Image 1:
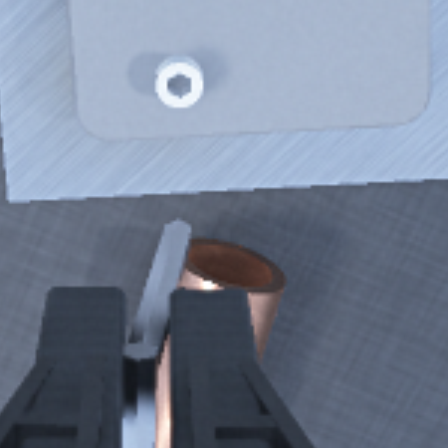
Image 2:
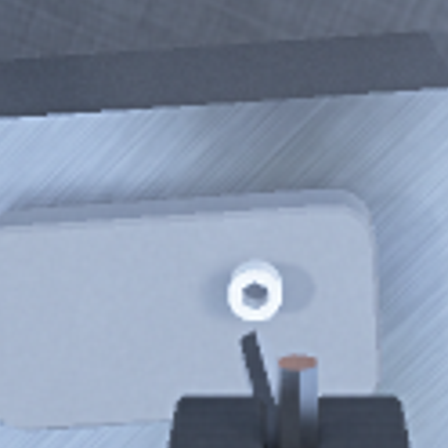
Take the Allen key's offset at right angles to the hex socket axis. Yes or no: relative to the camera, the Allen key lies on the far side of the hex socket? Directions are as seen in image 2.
No
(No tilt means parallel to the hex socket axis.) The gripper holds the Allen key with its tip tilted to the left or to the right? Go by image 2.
The tip is tilted to the left.
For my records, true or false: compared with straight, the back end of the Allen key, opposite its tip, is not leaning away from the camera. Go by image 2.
False
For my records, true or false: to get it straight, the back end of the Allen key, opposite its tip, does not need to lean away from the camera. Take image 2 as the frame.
True
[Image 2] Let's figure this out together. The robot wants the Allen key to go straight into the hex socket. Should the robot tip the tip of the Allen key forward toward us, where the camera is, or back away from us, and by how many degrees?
Back away from us, 2 degrees.
